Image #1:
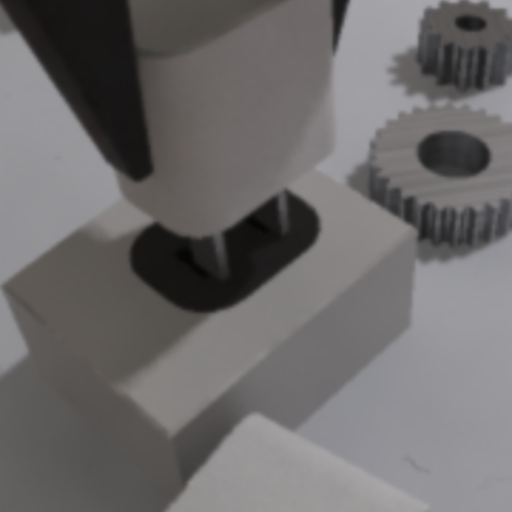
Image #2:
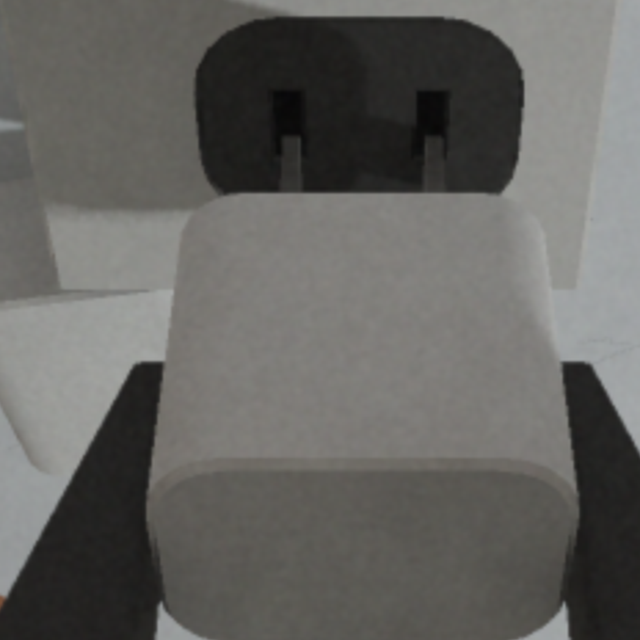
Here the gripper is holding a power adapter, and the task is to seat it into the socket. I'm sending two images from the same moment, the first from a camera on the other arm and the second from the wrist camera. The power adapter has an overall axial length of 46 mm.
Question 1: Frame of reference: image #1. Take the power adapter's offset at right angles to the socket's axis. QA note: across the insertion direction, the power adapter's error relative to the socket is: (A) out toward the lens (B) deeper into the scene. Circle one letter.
A

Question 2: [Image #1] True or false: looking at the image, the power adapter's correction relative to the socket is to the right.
False

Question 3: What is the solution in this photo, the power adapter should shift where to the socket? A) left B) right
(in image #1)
A

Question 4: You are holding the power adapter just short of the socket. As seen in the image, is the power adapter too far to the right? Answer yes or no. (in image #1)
Yes

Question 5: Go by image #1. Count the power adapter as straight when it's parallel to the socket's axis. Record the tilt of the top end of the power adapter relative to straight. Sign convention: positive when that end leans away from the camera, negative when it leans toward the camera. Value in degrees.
1.7°

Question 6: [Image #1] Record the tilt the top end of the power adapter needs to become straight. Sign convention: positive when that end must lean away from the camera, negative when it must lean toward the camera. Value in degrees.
-1.7°

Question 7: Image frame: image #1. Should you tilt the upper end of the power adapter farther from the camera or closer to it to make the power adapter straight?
closer
